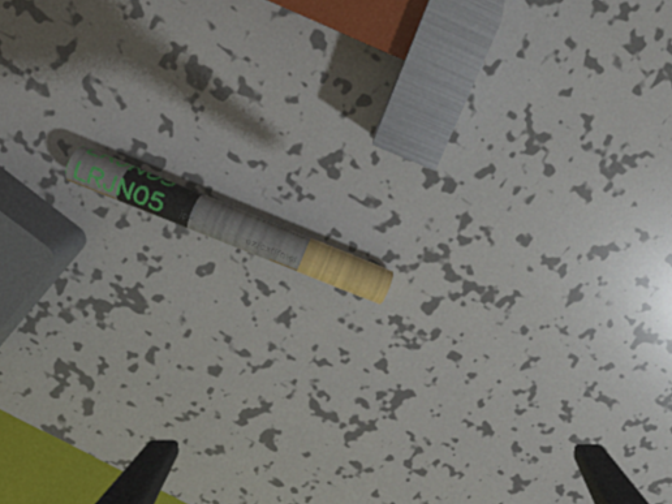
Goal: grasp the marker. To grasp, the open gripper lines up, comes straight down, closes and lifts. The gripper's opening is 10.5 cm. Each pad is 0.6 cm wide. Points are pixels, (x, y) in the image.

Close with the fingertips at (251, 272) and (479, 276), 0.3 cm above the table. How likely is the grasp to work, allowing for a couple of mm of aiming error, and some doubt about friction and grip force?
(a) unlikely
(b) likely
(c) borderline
a
